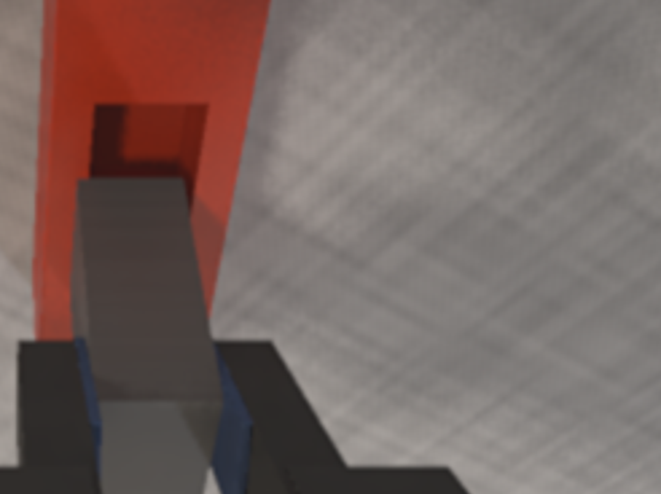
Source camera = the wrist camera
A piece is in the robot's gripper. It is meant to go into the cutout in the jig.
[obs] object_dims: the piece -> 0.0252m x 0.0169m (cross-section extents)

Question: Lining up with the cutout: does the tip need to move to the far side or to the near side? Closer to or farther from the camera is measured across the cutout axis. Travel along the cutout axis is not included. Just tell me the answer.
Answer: Near side
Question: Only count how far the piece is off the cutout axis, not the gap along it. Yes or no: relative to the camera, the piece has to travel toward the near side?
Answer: Yes
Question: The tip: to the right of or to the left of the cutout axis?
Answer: Left
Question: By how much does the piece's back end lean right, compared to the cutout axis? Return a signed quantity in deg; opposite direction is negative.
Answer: 0
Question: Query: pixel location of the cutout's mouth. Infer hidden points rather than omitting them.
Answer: [143, 170]
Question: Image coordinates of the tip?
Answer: [123, 238]
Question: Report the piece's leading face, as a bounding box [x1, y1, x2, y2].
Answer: [69, 178, 183, 292]
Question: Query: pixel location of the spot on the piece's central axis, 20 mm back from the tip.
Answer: [133, 323]
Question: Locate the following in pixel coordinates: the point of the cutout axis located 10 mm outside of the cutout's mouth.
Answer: [149, 211]
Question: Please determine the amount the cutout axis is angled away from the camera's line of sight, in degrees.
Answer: 39
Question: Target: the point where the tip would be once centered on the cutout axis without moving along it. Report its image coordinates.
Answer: [143, 171]
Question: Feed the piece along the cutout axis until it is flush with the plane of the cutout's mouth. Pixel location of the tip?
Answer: [123, 237]
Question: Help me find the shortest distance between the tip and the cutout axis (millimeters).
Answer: 14
